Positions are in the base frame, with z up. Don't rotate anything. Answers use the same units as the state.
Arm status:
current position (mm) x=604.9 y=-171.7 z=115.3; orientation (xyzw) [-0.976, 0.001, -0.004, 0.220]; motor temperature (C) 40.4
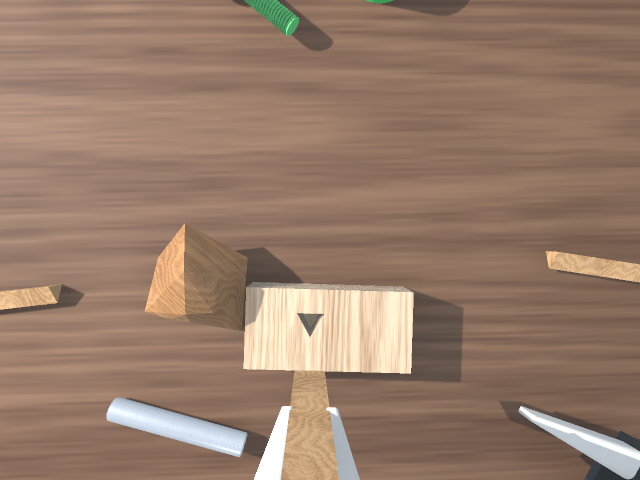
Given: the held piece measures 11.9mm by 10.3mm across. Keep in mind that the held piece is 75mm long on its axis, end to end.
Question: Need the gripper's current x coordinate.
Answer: 604.9

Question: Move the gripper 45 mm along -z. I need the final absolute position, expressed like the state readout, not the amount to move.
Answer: x=604.9 y=-171.7 z=70.3
